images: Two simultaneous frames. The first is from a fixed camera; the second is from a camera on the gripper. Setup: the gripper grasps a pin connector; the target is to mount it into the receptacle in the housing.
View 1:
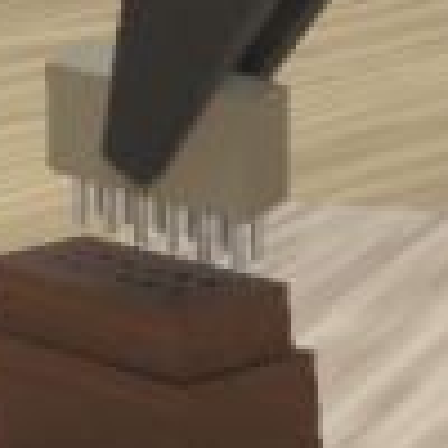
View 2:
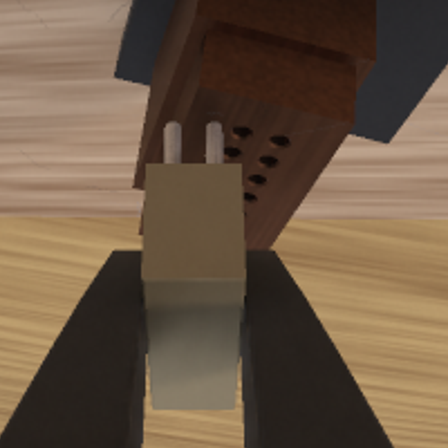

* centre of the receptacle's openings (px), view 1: (128, 270)
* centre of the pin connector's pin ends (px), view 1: (167, 240)
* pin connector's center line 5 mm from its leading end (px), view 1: (166, 206)
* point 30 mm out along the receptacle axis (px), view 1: (112, 56)
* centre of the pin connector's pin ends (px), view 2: (193, 191)
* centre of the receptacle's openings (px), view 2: (234, 185)
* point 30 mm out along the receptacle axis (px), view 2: (211, 389)
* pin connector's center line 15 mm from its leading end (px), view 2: (193, 284)
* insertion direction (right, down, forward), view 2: [0.12, -0.86, 0.50]
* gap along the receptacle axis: 3 mm
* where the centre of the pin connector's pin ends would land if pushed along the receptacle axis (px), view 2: (196, 170)
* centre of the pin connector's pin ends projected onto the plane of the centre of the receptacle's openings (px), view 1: (168, 265)

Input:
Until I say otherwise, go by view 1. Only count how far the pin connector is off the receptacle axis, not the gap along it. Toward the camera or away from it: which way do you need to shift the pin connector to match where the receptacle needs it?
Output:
Toward

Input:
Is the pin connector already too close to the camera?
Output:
No

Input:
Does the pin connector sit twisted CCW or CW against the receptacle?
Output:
It sits twisted 14° CCW.

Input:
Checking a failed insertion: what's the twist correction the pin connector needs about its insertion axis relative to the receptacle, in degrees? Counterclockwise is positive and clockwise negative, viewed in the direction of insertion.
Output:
-14°

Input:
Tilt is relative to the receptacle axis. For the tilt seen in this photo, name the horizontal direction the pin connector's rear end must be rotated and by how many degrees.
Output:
Left, 3°

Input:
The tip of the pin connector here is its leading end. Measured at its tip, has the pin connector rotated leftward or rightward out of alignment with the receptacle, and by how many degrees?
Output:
Leftward, 3°

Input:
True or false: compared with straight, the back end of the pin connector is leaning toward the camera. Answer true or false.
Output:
true

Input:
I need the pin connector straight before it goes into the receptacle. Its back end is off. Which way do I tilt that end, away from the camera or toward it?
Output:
Away from the camera.

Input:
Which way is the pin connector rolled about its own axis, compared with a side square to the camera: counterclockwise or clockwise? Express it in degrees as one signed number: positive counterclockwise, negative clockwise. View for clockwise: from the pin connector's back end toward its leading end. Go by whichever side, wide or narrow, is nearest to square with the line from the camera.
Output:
-33

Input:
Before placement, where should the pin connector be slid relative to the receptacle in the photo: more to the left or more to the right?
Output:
It should be slid more to the left.

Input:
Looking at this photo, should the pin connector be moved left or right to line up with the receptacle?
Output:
It should be moved left.
